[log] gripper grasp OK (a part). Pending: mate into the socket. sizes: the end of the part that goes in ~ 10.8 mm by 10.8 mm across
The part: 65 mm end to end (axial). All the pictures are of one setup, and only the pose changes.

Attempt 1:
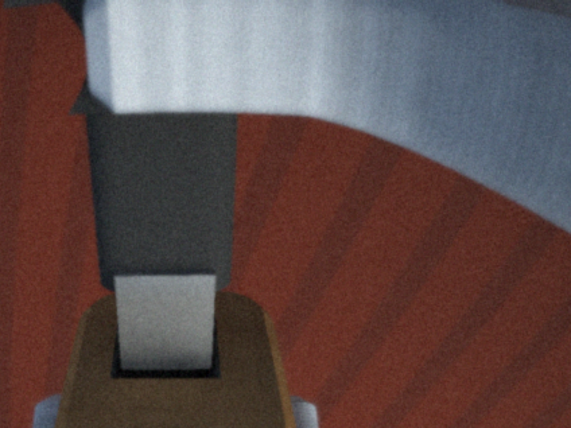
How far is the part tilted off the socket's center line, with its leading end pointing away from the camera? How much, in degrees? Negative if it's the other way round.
0
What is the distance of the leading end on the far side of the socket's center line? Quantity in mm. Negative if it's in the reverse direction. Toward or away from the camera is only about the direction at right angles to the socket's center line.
0.1
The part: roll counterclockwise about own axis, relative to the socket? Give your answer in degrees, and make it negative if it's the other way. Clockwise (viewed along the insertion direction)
1
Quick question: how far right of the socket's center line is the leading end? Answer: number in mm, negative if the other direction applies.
0.0

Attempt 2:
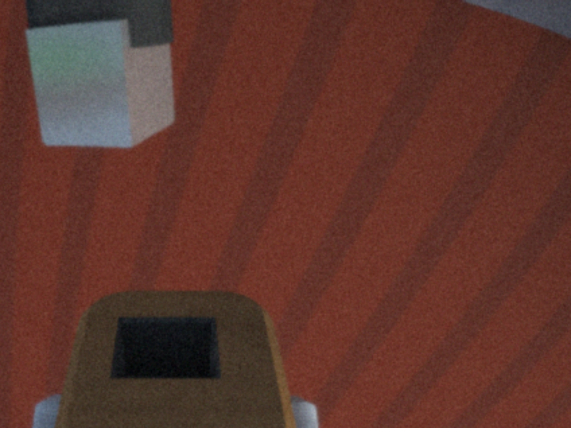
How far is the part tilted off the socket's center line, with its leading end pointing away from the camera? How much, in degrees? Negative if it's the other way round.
-1
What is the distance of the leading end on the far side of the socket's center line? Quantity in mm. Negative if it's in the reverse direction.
4.7
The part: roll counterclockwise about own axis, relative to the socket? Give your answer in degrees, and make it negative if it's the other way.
-23
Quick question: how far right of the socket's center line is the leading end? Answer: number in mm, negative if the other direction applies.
-5.5

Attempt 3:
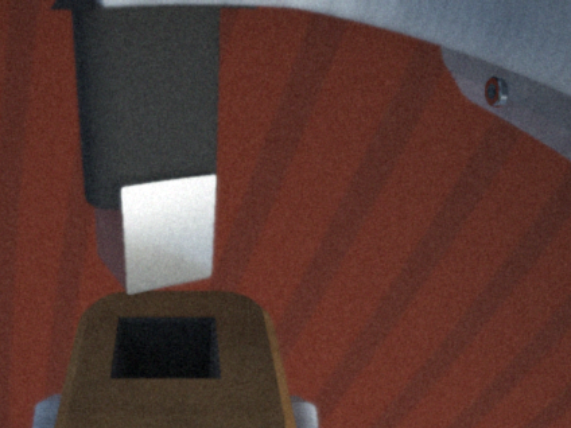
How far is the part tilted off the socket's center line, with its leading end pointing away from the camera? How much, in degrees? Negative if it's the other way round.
-1
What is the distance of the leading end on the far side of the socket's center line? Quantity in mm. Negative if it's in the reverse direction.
4.0
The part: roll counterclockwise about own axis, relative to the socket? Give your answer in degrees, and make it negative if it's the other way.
25
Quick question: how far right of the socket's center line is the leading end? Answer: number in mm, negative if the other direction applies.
-1.5

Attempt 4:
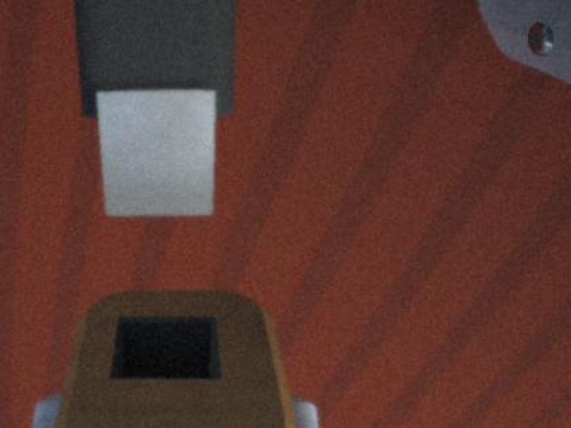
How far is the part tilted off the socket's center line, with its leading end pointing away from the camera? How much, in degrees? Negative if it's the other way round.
0
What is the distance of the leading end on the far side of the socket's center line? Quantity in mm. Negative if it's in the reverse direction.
0.5
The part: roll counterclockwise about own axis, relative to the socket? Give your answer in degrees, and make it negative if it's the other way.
0
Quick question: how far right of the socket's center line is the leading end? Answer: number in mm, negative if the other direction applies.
-0.4
